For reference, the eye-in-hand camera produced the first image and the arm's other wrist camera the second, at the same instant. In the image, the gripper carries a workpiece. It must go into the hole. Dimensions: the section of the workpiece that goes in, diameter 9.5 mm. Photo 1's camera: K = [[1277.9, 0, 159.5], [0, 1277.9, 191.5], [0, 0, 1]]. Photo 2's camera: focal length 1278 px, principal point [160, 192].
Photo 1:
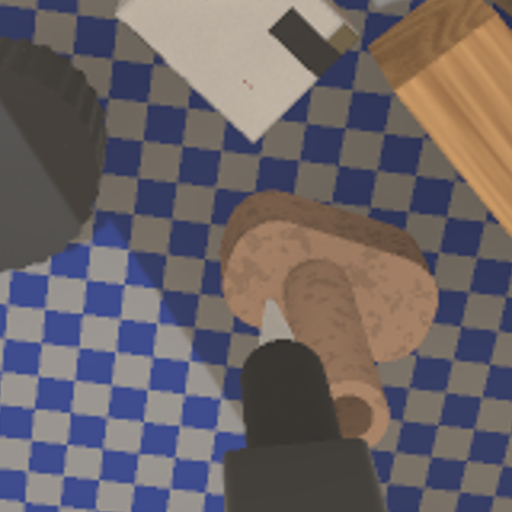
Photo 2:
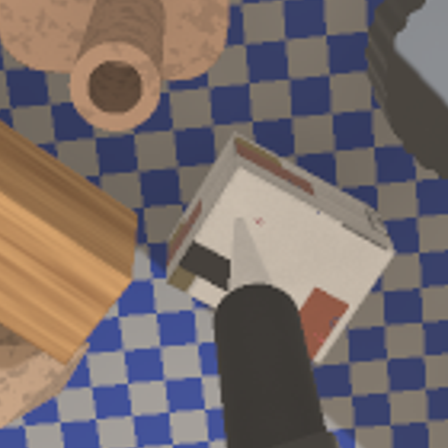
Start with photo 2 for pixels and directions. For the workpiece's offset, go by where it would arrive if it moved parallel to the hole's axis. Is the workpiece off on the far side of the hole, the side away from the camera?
Yes
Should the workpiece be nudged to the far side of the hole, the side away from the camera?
No
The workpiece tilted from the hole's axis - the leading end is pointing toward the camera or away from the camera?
toward
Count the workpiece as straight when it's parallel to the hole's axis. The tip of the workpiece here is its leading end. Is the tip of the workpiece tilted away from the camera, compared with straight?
No
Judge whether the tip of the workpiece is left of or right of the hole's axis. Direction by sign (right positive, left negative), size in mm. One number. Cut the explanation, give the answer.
23
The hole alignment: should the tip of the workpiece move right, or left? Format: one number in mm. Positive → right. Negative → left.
-23
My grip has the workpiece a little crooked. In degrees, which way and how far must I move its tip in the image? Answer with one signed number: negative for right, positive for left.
-1.9°
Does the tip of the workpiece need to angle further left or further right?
Further right
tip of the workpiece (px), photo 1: [270, 303]
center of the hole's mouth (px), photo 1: [347, 417]
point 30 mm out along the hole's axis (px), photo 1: [368, 502]
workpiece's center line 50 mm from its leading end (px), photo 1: [289, 415]
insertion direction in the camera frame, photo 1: [0.02, -0.34, 0.94]
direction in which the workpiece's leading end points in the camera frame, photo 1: [0.03, -0.25, 0.97]
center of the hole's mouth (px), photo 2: [115, 87]
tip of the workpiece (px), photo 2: [239, 221]
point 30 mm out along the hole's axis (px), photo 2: [105, 135]
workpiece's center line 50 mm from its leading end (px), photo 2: [264, 368]
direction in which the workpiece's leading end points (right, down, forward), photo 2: [-0.02, -0.41, 0.91]
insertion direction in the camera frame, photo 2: [0.02, -0.34, 0.94]
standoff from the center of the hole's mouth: 7 mm
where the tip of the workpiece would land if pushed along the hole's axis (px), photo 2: [237, 207]
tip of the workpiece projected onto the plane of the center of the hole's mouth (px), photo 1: [268, 288]
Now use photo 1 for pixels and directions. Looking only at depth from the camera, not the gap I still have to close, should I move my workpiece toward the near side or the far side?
Toward the far side.
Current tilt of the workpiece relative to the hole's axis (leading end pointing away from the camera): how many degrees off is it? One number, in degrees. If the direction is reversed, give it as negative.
5.2
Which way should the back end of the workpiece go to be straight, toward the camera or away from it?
Away from the camera, by 5.2°.
